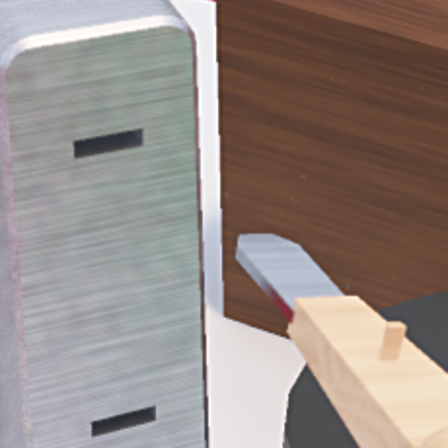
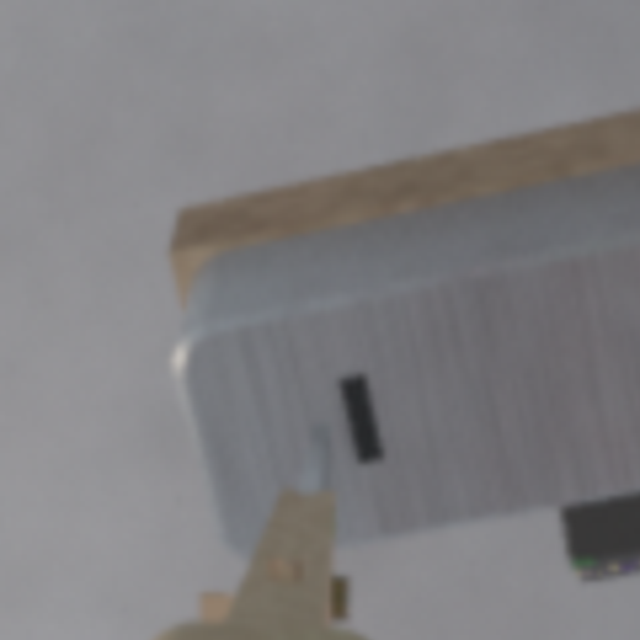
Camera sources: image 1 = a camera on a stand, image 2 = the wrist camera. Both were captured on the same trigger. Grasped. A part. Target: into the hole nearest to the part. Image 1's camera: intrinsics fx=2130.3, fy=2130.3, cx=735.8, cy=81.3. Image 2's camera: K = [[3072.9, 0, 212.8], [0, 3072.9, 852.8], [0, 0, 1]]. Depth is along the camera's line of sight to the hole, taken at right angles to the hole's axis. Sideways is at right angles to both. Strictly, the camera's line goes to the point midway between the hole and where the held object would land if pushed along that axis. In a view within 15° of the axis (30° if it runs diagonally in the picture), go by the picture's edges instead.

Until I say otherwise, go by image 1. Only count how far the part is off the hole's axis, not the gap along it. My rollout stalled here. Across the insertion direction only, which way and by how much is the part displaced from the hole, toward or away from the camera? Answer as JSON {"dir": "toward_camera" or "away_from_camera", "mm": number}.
{"dir": "away_from_camera", "mm": 3.0}
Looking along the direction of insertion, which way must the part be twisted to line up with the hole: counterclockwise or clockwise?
counterclockwise
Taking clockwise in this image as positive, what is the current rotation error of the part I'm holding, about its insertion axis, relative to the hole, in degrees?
+14°
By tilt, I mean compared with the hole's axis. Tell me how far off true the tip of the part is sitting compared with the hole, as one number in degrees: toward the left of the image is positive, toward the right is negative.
3°
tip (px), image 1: (255, 237)
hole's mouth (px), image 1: (108, 143)
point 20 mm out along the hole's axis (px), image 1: (167, 232)
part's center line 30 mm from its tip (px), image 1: (384, 385)
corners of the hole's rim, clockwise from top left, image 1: (73, 141), (142, 128), (143, 145), (74, 159)
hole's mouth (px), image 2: (361, 419)
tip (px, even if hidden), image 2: (324, 454)
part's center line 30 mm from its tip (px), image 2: (291, 613)
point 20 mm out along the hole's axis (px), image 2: (354, 518)
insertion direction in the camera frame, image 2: [0.07, -0.50, 0.86]
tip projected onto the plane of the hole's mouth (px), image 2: (336, 333)
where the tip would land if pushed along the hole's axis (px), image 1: (176, 127)
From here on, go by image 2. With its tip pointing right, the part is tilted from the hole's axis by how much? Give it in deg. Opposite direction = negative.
2
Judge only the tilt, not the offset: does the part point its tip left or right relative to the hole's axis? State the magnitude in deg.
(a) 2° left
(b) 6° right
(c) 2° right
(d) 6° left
c
